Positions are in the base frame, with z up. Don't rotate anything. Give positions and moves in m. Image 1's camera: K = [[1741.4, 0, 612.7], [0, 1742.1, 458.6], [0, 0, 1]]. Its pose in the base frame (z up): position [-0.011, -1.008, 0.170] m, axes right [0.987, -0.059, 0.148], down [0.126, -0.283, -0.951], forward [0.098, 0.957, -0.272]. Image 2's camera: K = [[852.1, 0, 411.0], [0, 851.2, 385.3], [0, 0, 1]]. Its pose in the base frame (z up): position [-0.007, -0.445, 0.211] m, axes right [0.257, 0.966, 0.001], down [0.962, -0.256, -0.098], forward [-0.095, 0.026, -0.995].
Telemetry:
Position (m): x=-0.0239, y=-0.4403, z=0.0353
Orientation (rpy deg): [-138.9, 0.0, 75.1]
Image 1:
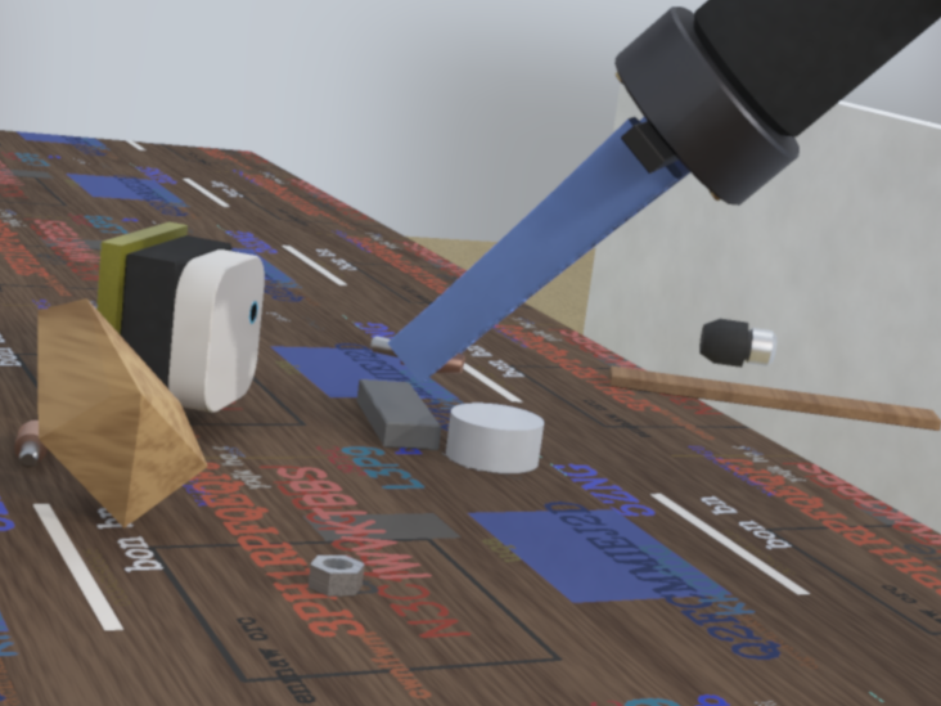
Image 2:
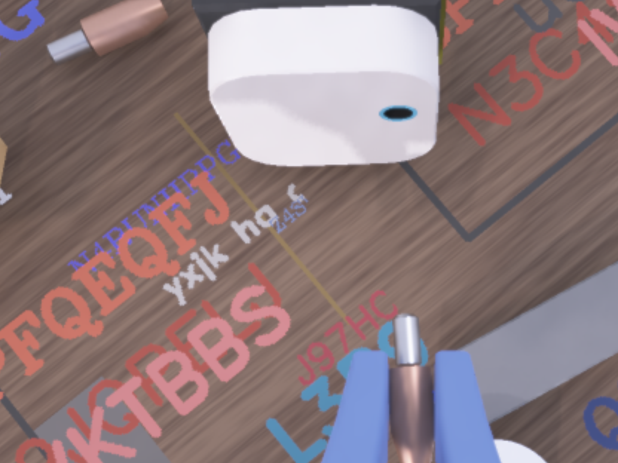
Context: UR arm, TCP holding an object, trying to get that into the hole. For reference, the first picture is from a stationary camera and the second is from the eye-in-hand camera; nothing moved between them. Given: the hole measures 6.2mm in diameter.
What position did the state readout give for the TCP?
x=-0.0239, y=-0.4403, z=0.0353
